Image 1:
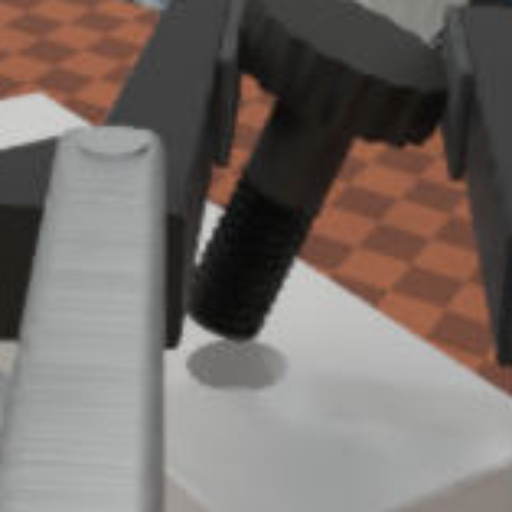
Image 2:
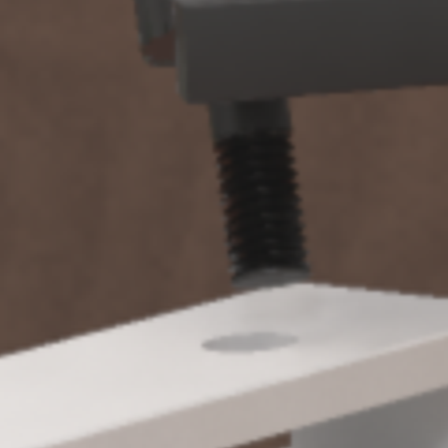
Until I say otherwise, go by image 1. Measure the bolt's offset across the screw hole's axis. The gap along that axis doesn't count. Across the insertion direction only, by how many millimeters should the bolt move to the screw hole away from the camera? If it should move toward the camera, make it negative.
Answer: +2.1 mm

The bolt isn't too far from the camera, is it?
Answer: No, it isn't.

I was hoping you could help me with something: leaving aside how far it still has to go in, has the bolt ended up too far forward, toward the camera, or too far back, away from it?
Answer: forward

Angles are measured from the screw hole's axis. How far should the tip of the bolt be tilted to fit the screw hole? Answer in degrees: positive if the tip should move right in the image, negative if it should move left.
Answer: +21°

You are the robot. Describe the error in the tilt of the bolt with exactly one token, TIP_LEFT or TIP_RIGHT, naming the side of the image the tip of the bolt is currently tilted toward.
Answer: TIP_LEFT

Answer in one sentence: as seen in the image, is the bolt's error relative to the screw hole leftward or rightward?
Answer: Its error is leftward.
